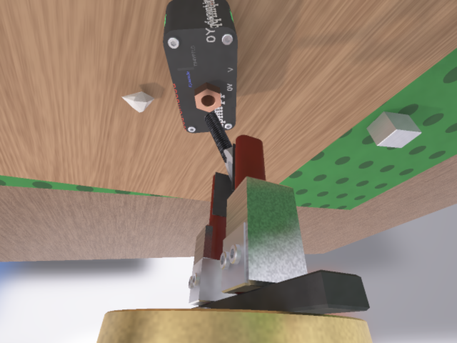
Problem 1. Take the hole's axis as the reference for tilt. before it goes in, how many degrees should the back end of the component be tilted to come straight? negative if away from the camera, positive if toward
+5°

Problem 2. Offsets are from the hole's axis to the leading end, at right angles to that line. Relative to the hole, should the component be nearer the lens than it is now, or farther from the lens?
Nearer

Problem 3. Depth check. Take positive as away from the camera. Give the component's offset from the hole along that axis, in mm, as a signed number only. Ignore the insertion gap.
+1.7

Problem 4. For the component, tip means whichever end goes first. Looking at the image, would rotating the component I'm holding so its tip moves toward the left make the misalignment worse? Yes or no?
Yes

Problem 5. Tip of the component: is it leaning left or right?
Left.
